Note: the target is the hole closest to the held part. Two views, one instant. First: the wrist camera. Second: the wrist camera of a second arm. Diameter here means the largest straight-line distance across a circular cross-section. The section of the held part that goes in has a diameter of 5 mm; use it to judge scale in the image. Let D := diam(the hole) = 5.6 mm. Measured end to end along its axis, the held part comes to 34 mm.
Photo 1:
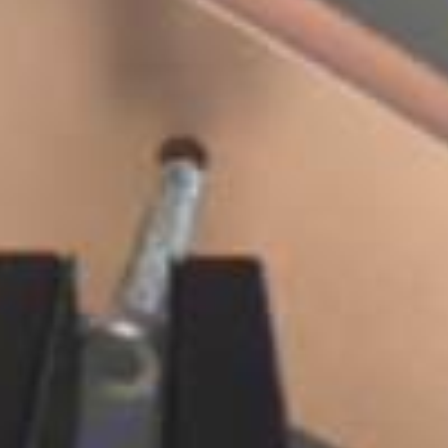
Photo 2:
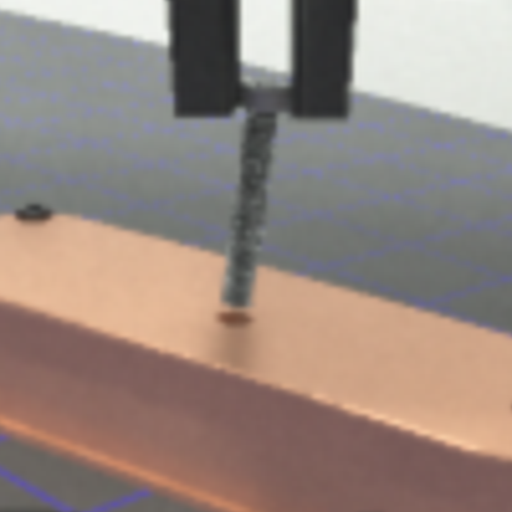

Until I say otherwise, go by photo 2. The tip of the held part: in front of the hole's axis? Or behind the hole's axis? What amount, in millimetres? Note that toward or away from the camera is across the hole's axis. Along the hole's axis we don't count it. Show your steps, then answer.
Photo 2: tip at (236, 304), hole at (234, 318)
Photo 1: tip at (182, 180), hole at (183, 159)
Let g be the gap along the axis, d the offset away from photo 2's camera, and s the offset to the right in photo 2
s ≈ 0.1 mm
In photo 2 it looks 2.0 mm out along the axis: 0.94 g + 0.34 d = 2.0
In photo 1 it looks 2.2 mm out along the axis: 0.46 g + 0.87 d + 0.2 s = 2.2
Solving: g = 1.5 mm, d = 1.7 mm
Final answer: behind, 1.7 mm
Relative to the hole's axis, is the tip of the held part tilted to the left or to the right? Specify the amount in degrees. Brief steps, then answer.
Tip at (236, 304)
30 mm back along its center line: (262, 106)
If it were straight, that would be at (246, 104)
The difference has a component of 15.7 px to the right
At about 7.12 px/mm, that's 15.7 / 7.12 = 2.2 mm
Its back end leans asin(2.2 / 30) = 4° that way, so its tip points to the left
Final answer: left, 4 deg
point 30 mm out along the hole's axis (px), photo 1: (154, 315)
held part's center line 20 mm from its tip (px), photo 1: (148, 280)
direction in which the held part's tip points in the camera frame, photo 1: [0.22, -0.49, 0.84]
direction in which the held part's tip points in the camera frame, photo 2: [-0.11, 0.89, 0.44]
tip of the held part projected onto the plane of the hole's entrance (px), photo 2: (235, 314)
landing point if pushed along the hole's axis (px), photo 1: (183, 174)
